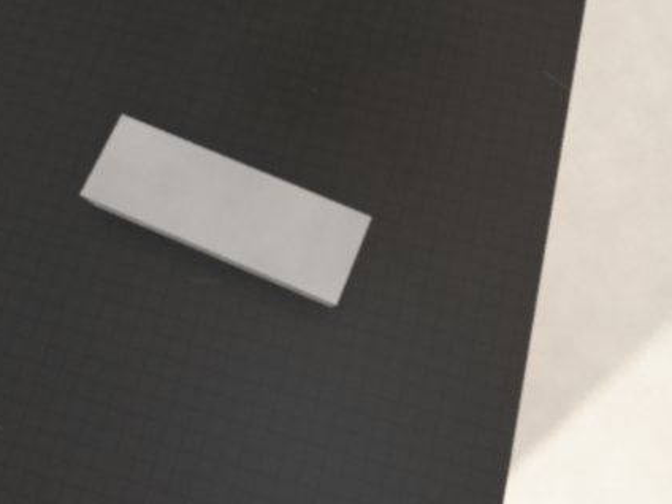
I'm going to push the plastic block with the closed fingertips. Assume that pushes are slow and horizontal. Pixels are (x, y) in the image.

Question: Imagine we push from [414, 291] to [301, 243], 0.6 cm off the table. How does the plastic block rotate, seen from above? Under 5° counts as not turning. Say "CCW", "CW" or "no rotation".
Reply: no rotation
